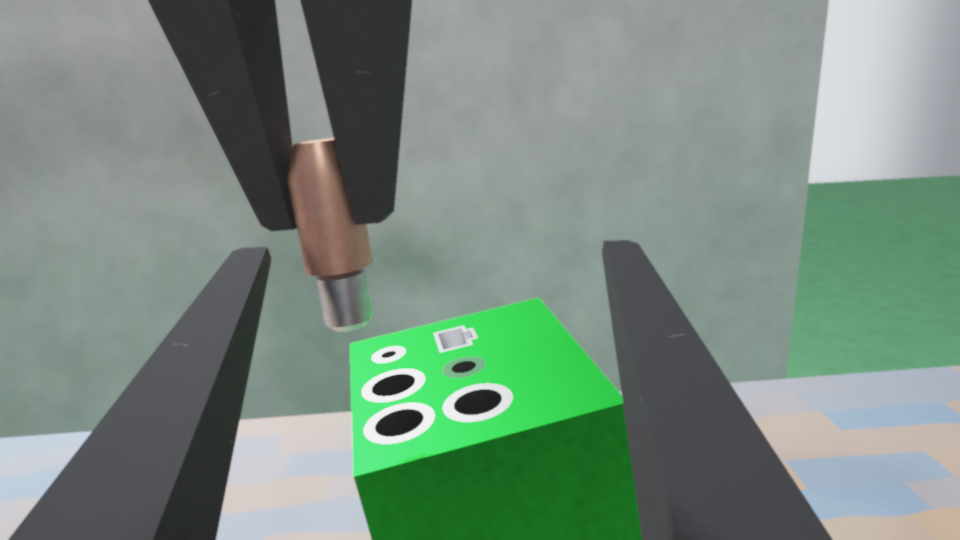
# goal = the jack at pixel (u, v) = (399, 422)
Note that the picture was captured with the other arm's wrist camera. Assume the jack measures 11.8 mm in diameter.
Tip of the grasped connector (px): [350, 325]
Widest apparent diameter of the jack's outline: 51 px
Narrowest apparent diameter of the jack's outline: 25 px
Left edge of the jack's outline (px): [374, 429]
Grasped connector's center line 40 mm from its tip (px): [317, 149]
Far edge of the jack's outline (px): [395, 410]
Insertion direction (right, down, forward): [0.18, 0.93, 0.32]
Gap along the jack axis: 25 mm
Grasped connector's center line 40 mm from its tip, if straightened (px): [304, 152]
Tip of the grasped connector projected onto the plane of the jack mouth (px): [375, 418]
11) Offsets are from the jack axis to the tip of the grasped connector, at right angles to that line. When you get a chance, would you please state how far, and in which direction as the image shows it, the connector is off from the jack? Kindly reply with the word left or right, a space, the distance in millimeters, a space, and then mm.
left 5 mm
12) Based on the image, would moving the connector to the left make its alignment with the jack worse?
Yes
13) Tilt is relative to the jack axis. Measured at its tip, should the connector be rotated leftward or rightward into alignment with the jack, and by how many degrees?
Rightward, 4°
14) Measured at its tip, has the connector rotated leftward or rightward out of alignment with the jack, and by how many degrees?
Leftward, 4°
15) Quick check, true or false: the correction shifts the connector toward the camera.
True
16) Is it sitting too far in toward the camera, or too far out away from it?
Too far out away from it
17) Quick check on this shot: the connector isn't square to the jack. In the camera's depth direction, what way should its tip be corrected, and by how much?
Away from the camera, 3°
